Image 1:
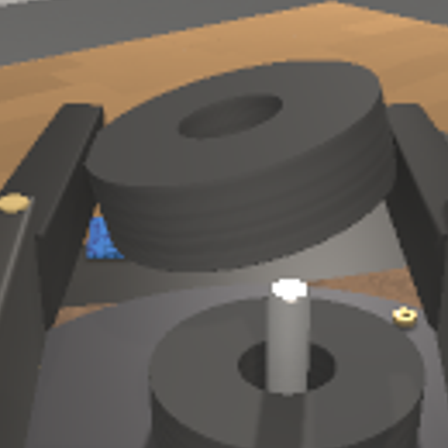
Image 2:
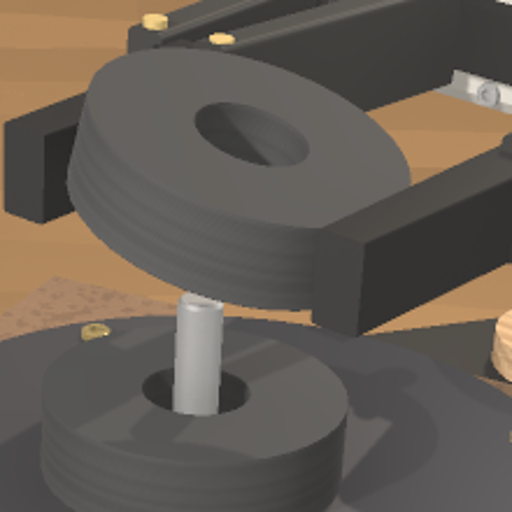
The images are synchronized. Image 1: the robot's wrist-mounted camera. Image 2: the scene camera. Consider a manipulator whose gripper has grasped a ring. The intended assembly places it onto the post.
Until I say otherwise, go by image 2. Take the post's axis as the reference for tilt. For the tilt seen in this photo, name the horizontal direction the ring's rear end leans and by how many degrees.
Right, 12°
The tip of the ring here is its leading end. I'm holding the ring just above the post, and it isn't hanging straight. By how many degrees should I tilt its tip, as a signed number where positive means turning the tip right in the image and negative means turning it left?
12°
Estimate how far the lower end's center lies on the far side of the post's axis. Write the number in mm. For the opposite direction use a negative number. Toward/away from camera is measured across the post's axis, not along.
-7
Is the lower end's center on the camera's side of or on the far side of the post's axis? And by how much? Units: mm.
camera's side, 7 mm
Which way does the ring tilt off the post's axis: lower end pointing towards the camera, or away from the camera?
away
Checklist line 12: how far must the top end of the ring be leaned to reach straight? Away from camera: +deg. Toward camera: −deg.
8°
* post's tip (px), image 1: (289, 288)
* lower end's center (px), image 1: (251, 194)
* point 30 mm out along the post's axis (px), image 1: (292, 137)
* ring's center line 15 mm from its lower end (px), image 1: (231, 118)
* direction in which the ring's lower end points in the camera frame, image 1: [0.25, 0.94, 0.25]
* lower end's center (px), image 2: (227, 217)
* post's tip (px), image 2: (200, 298)
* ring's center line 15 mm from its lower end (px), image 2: (251, 137)
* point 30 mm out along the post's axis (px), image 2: (209, 129)
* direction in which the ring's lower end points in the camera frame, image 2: [-0.31, 0.74, 0.60]
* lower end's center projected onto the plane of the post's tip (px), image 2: (221, 316)
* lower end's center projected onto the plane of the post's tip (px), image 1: (251, 279)
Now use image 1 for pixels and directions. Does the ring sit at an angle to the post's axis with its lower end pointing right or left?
right
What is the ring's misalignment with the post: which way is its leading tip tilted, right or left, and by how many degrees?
Right, 14 degrees
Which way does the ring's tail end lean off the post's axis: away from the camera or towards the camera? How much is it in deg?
towards, 1 degree
